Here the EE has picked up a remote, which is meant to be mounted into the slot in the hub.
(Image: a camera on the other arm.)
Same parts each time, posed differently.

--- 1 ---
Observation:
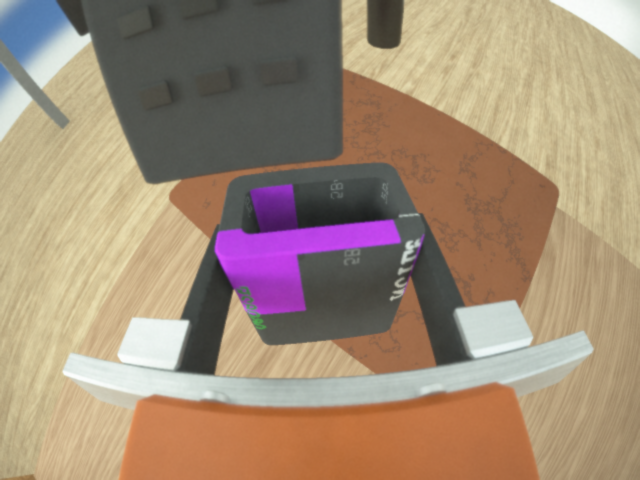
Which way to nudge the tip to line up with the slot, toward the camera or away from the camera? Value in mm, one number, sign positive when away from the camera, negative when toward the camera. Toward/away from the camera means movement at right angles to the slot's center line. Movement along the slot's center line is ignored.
3.8
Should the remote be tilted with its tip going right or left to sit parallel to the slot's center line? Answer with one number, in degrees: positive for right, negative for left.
0

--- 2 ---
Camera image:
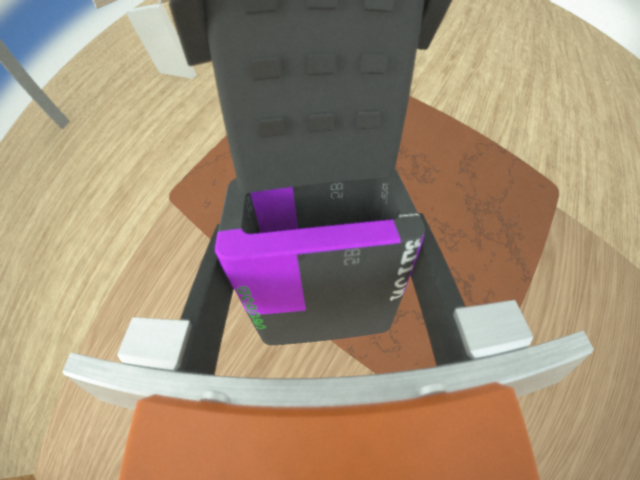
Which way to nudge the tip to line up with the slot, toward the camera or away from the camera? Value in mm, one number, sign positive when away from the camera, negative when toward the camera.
-6.5
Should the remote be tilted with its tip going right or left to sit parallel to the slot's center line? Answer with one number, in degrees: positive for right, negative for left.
2

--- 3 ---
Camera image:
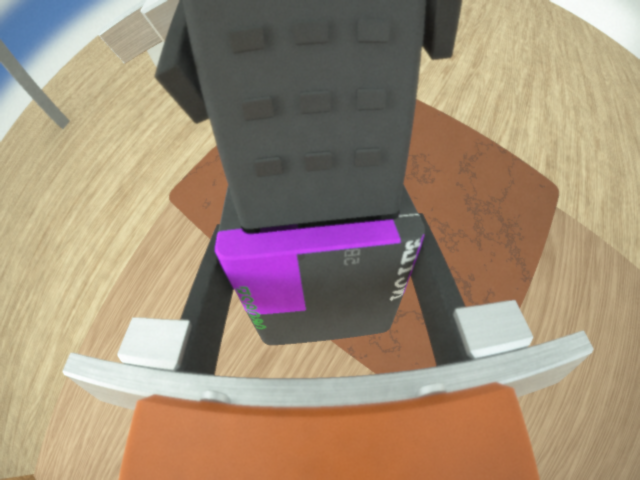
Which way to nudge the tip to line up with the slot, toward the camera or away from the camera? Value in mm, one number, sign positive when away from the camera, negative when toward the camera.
0.1
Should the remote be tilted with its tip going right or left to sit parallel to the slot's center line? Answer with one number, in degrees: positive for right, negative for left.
0

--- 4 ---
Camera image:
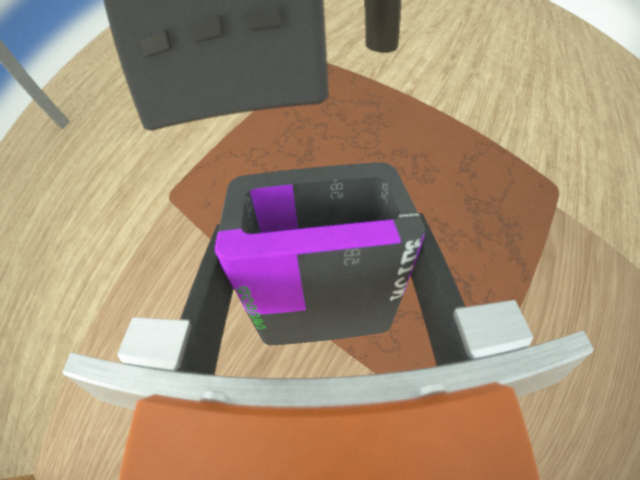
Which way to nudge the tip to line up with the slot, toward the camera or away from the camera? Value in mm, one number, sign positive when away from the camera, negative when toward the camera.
-4.6
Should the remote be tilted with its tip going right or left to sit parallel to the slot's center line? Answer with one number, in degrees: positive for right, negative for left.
-1

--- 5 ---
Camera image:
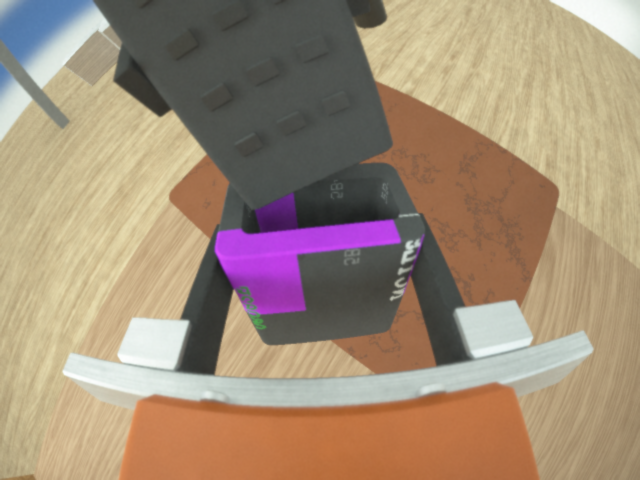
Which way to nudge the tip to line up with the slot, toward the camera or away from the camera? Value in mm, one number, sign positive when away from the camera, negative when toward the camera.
-6.9
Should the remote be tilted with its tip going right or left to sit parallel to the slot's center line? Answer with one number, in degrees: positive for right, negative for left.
-19

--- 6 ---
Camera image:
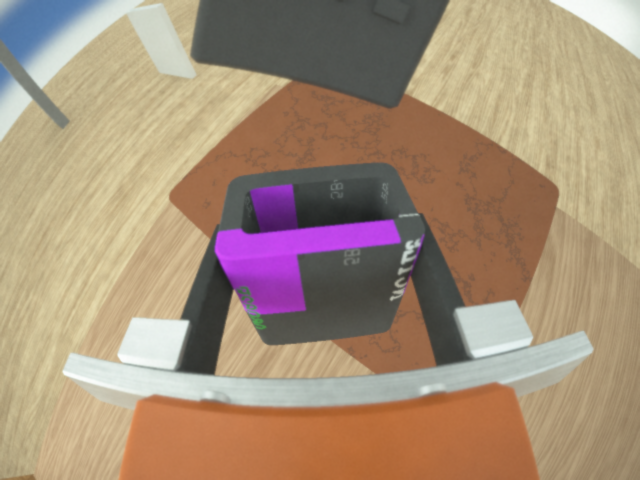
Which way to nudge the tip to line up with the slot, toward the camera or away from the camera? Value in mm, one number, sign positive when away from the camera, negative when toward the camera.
-0.4
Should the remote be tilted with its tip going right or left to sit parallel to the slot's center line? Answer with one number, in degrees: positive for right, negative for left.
20

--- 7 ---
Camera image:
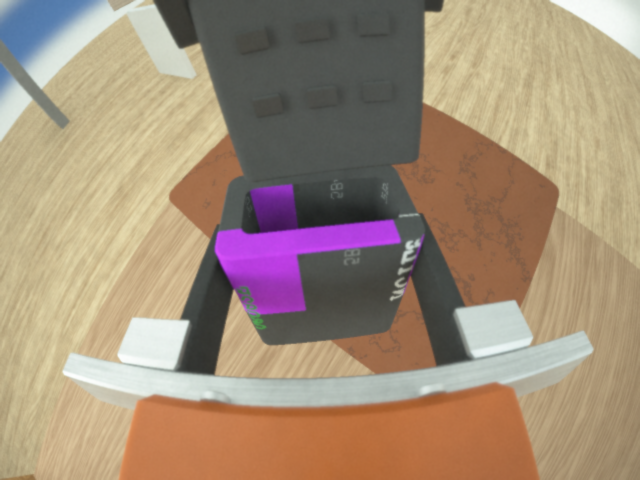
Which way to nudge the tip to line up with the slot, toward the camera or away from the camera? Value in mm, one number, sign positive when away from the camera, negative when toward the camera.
-2.0
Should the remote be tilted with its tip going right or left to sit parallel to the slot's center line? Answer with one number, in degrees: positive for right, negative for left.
-5

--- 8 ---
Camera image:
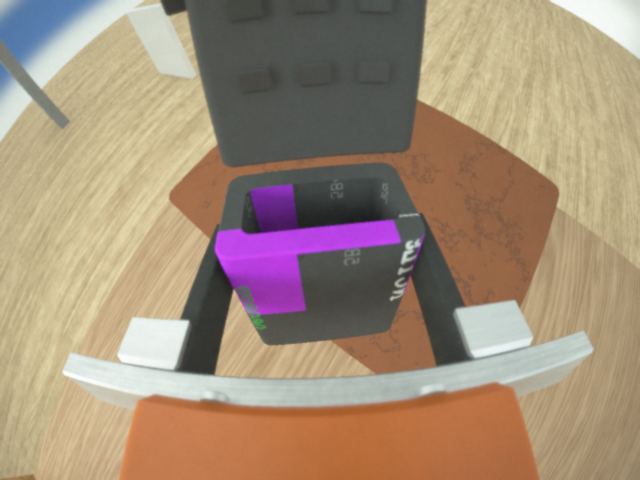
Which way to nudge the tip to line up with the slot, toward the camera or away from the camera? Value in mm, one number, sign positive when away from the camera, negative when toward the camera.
0.0
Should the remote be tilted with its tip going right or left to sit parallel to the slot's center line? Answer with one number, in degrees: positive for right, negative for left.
0
